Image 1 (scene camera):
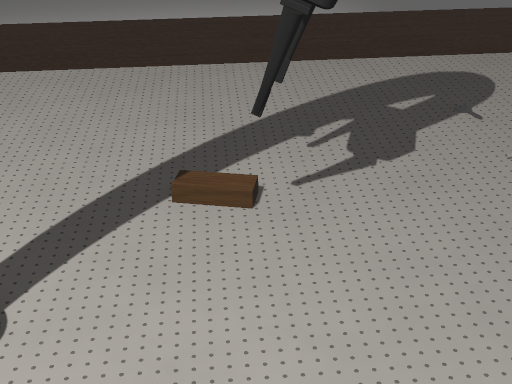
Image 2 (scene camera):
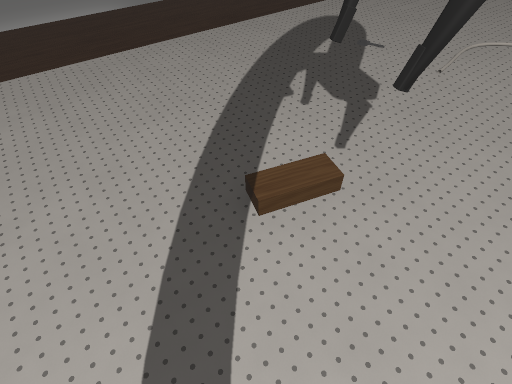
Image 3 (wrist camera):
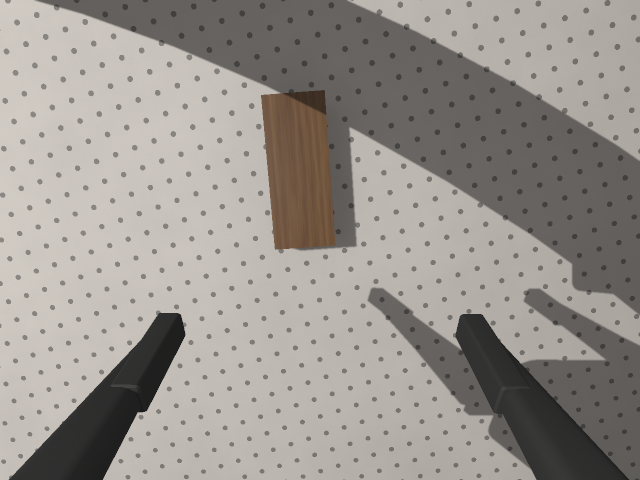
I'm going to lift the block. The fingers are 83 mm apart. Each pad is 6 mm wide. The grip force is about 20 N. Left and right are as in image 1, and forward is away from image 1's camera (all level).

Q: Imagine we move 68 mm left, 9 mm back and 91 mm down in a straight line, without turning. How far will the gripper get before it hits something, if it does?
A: All the way
